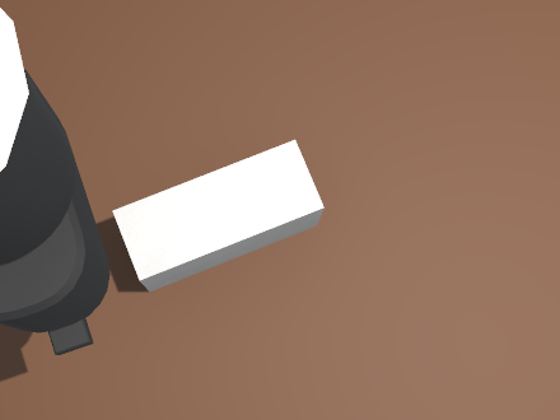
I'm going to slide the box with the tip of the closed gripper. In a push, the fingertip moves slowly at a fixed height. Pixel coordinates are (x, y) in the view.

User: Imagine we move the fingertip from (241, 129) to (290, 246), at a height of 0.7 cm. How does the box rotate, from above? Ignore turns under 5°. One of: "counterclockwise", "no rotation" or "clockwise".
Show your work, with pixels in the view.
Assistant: In the view, it goes mostly down.
The center of mass is at (219, 218). Projected to the push's height, it's at (220, 223).
The push's line passes right of the center of mass.
Pushing down, right of the center of mass, turns it clockwise.
Answer: clockwise
